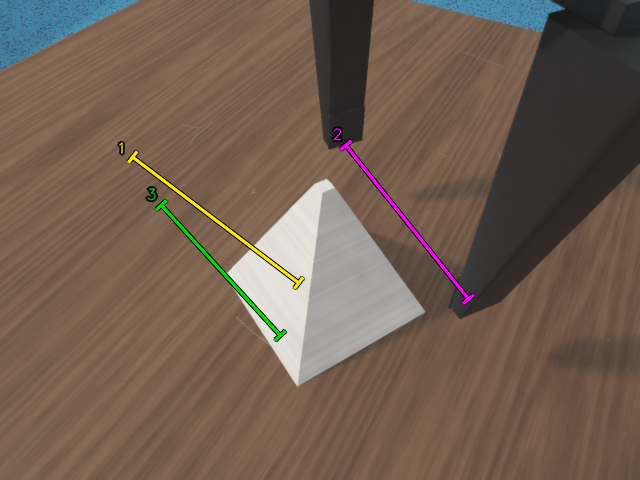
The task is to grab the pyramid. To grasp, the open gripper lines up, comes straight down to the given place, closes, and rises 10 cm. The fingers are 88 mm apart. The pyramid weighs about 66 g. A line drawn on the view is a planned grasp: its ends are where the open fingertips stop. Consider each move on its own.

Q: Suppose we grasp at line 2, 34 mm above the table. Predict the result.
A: The fingers miss it, and close on air.

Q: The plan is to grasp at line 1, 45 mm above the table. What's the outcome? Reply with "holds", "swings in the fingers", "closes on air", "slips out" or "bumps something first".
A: closes on air
